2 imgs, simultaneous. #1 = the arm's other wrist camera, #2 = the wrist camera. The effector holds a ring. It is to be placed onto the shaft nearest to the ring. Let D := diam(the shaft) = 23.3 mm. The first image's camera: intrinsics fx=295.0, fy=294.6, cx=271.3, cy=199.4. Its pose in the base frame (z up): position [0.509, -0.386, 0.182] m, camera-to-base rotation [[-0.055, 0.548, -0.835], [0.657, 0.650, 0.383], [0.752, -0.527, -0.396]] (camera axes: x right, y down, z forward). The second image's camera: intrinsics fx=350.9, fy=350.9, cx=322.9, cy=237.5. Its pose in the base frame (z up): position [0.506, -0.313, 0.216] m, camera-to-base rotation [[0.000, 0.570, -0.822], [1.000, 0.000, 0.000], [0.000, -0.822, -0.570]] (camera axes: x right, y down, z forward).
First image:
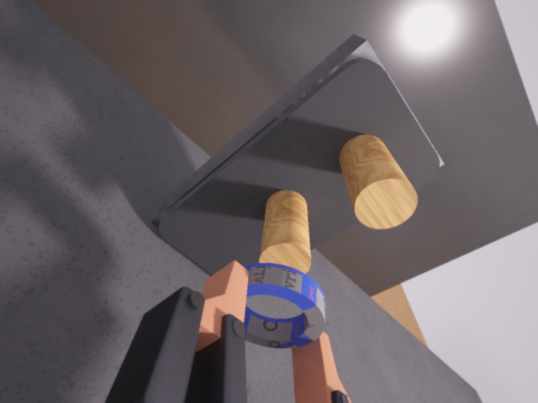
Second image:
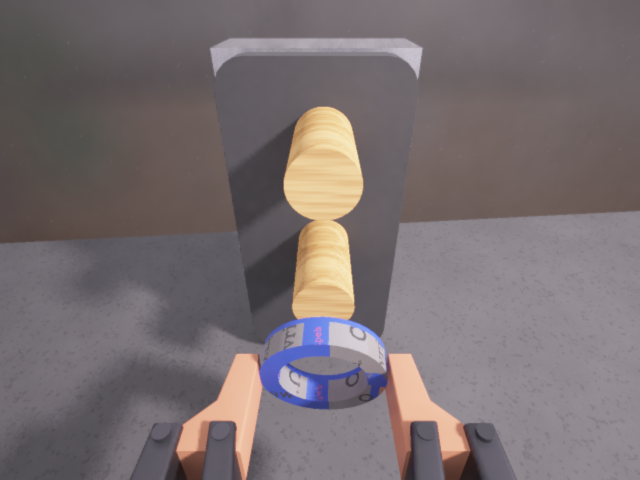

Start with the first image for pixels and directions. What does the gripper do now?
Tilt the ring's rear end 6° right, pivoting on its leading end. Shift the ring 4.2 mm right and 4.2 mm towards the camera. Then guide it straight on.
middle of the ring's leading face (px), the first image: (273, 297)
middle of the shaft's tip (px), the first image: (285, 262)
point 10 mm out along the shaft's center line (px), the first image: (284, 280)
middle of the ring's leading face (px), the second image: (324, 353)
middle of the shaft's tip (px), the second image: (323, 307)
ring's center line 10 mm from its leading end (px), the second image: (323, 380)
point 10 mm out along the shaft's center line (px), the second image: (323, 328)
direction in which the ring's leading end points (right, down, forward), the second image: [0.04, -0.64, 0.76]
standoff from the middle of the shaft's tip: 15.9 mm
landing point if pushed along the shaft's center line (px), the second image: (324, 318)
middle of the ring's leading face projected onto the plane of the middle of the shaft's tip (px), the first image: (275, 269)
